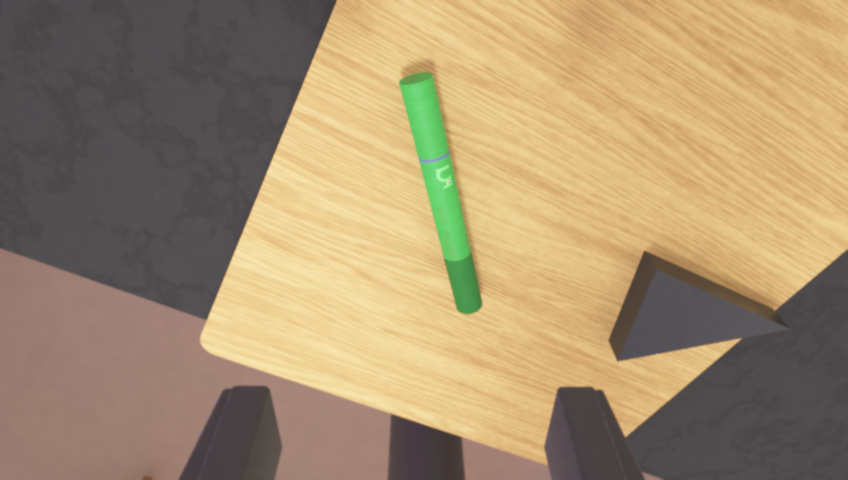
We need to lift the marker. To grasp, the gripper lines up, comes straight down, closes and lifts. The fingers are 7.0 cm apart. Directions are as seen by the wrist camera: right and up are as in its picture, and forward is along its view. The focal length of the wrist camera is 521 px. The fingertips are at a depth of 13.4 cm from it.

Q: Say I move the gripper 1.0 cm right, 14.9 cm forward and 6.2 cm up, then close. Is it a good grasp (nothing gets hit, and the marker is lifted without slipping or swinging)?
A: Yes
